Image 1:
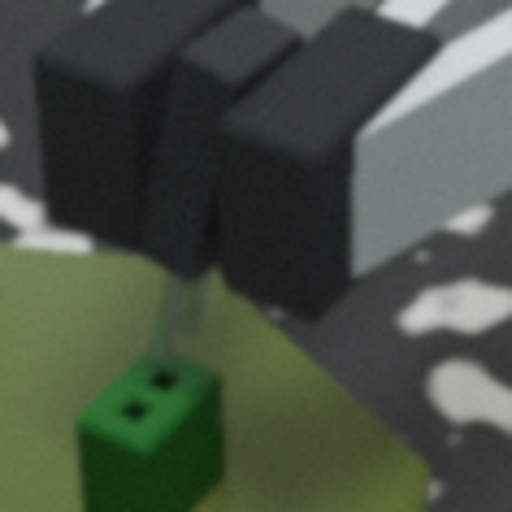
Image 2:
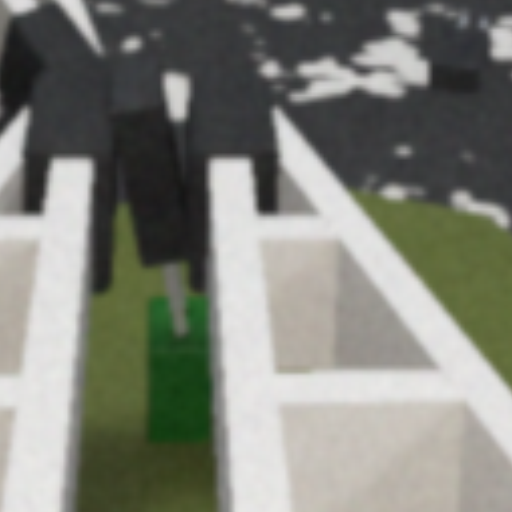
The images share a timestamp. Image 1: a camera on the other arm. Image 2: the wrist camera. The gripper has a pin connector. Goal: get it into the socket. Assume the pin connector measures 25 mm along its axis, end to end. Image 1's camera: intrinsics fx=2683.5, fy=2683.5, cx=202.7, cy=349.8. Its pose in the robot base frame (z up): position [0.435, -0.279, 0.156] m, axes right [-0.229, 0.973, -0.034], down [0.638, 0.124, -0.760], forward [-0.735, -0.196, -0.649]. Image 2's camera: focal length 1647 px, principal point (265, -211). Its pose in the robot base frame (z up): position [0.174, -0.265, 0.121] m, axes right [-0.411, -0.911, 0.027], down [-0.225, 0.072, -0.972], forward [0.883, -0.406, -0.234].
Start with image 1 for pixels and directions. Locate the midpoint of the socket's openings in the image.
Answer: (149, 394)
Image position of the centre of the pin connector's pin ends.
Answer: (174, 343)
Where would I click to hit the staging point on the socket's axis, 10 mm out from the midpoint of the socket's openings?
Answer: (141, 279)
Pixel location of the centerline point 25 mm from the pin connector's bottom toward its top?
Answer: (242, 42)
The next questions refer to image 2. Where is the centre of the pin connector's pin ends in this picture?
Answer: (181, 318)
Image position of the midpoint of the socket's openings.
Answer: (180, 320)
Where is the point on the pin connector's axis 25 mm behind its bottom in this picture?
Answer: (135, 83)
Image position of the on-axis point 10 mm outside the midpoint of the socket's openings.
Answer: (181, 224)
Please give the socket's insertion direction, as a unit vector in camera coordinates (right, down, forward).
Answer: [-0.03, 0.97, 0.23]
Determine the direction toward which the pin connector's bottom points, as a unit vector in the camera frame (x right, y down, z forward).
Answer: [0.14, 0.93, 0.35]
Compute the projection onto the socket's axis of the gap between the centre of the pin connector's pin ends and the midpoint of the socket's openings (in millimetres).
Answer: 2.2 mm
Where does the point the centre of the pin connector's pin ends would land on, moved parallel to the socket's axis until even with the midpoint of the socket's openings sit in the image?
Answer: (181, 340)
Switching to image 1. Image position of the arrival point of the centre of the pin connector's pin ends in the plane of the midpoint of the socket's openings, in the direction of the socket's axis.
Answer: (175, 367)
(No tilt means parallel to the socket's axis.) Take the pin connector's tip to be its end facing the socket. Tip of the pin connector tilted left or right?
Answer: Left
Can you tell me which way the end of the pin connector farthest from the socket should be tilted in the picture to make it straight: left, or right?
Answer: Left
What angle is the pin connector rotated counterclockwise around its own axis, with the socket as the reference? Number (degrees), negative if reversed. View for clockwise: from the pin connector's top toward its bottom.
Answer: 0
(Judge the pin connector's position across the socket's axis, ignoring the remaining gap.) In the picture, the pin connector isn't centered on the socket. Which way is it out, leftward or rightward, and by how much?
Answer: Rightward, 1.9 mm
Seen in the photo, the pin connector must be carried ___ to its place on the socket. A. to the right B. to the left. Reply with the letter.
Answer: B
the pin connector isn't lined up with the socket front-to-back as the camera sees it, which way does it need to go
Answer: forward, toward the camera
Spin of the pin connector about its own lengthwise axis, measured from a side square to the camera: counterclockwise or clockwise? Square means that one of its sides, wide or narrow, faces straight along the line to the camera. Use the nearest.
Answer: clockwise
